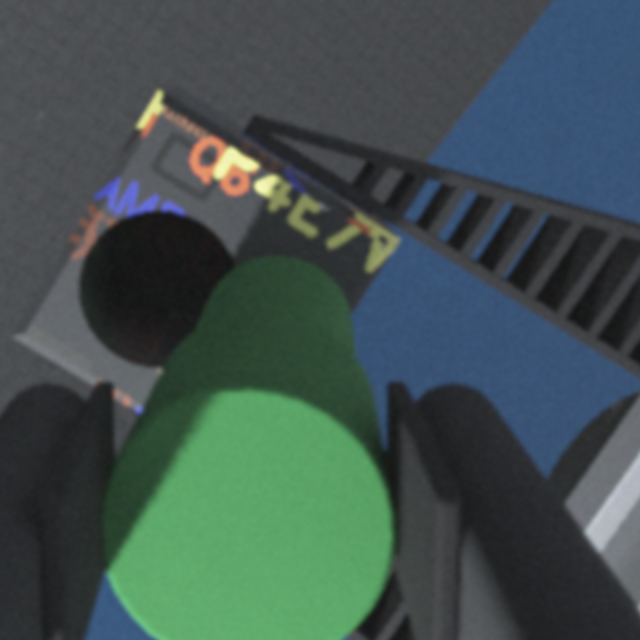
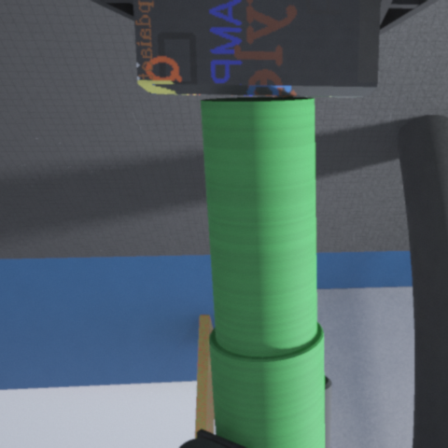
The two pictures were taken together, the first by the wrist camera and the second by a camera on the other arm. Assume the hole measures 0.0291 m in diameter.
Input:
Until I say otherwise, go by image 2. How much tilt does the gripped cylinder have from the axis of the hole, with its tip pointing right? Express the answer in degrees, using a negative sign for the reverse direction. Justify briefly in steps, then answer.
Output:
Tip at (257, 99)
50 mm back along its center line: (265, 293)
If it were straight, that would be at (259, 296)
The difference has a component of 5.6 px right
At about 3.85 px/mm, that's 5.6 / 3.85 = 1.5 mm
Its rear end leans asin(1.5 / 50) = 2° that way, so its tip points left
Final answer: -2

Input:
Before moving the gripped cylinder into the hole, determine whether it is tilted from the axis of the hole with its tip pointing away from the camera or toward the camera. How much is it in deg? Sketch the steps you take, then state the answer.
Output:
Tip at (257, 99)
50 mm back along its center line: (265, 293)
If it were straight, that would be at (259, 296)
The difference has a component of 2.8 px away from the camera
At about 1.33 px/mm, that's 2.8 / 1.33 = 2.1 mm
Its rear end leans asin(2.1 / 50) = 2° that way, so its tip points toward the camera
Final answer: Toward, 2 degrees
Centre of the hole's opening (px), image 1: (159, 290)
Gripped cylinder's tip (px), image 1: (277, 329)
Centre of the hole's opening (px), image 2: (283, 96)
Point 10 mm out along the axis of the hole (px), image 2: (283, 132)
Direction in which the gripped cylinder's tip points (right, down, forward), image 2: [-0.01, -0.97, -0.26]
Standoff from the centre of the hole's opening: 0.8 mm
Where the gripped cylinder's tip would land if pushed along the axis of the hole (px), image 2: (257, 95)
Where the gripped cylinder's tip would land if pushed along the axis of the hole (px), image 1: (277, 328)

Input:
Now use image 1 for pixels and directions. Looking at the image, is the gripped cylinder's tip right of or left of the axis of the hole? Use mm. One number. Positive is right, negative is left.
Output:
21.3

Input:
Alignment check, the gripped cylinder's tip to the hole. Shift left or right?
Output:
Left

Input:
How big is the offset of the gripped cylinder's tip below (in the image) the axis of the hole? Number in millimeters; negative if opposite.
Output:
7.1

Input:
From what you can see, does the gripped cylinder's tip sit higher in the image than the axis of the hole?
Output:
No
